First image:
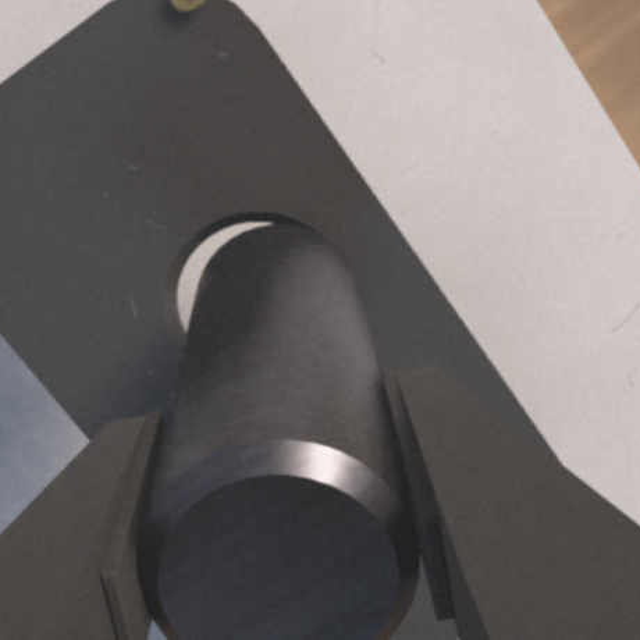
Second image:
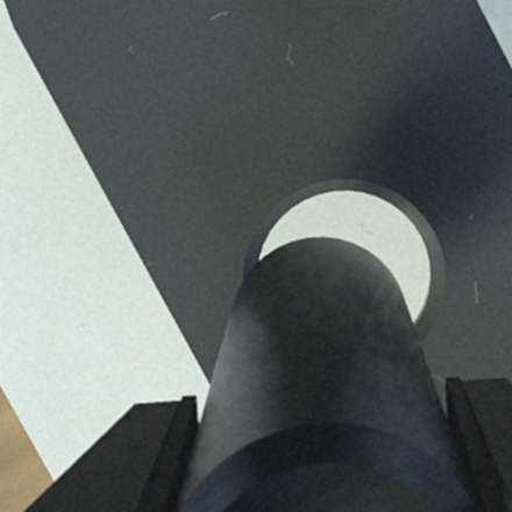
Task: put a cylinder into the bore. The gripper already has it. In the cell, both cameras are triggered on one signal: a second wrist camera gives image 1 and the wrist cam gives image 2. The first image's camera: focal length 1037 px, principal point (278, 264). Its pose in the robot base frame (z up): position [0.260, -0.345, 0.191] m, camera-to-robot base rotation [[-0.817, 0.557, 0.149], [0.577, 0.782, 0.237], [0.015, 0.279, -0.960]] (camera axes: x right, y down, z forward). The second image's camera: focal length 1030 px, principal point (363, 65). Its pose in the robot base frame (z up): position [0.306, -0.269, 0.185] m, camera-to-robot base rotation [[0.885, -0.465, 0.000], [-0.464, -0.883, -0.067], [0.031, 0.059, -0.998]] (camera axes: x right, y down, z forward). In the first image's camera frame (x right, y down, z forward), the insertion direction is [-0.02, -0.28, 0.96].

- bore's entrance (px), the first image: (257, 303)
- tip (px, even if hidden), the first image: (278, 299)
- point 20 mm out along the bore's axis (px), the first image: (257, 351)
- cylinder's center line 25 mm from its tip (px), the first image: (278, 369)
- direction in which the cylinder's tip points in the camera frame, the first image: [0.00, -0.30, 0.95]
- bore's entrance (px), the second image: (344, 279)
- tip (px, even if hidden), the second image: (319, 320)
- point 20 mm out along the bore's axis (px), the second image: (346, 323)
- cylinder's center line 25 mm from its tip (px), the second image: (321, 385)
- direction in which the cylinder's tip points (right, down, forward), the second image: [-0.05, -0.04, 1.00]
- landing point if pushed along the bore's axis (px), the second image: (320, 301)
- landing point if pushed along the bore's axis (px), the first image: (277, 281)
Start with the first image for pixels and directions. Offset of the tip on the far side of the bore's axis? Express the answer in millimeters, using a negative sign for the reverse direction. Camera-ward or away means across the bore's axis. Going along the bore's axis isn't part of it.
-4
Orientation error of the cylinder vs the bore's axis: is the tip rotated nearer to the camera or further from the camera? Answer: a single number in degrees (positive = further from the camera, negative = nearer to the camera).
-1
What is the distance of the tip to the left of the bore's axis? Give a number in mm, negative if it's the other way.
-3
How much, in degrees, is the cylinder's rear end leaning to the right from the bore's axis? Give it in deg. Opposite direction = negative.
-1
